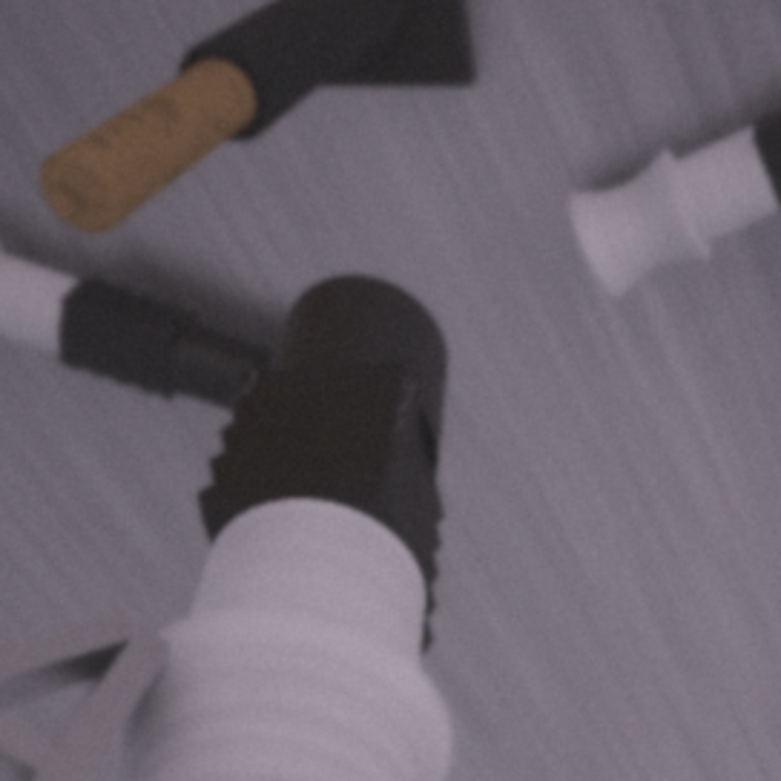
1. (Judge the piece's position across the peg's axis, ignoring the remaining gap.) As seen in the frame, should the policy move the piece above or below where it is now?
Above
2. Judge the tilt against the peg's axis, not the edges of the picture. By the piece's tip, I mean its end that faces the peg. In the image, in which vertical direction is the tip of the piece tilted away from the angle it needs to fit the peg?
Up
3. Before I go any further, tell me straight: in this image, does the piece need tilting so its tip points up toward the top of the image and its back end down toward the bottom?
No
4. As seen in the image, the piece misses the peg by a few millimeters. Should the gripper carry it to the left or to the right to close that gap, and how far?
To the left, 29.2 mm
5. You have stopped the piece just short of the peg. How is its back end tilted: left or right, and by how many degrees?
Right, 8°
